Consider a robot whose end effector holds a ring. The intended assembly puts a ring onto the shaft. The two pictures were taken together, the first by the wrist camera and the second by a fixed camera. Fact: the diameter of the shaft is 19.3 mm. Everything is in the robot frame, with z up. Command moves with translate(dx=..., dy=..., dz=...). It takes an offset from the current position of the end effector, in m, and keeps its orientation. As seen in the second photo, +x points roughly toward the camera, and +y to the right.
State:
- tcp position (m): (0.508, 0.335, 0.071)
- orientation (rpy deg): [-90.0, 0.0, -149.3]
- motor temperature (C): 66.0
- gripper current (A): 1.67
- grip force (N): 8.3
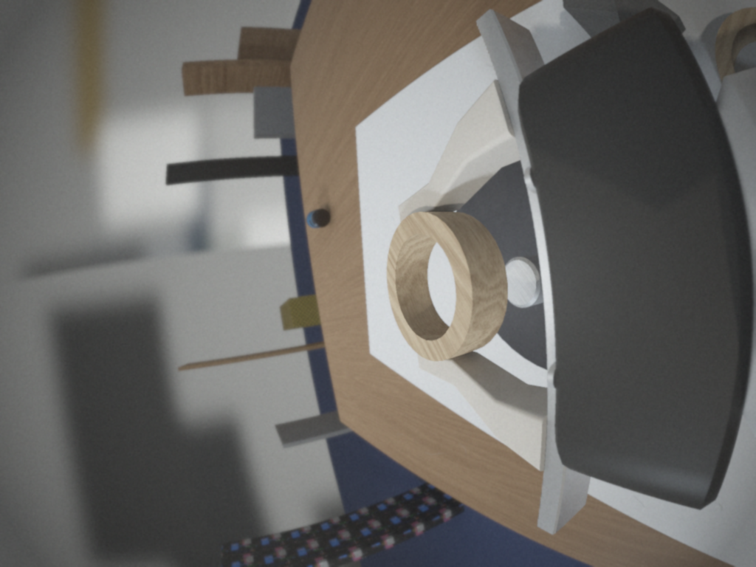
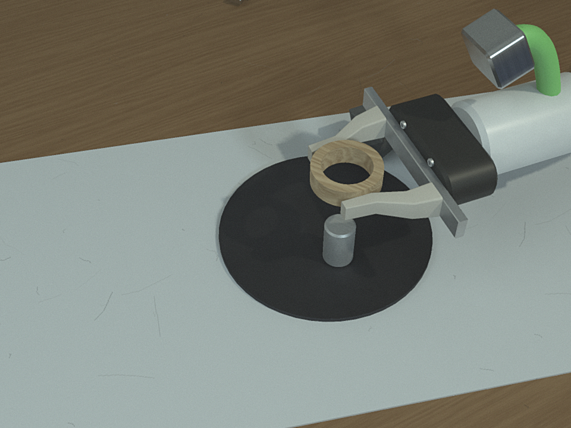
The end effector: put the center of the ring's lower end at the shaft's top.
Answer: translate(dx=0.005, dy=-0.001, dz=-0.033)

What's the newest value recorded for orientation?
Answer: [-90.0, 0.0, -149.3]
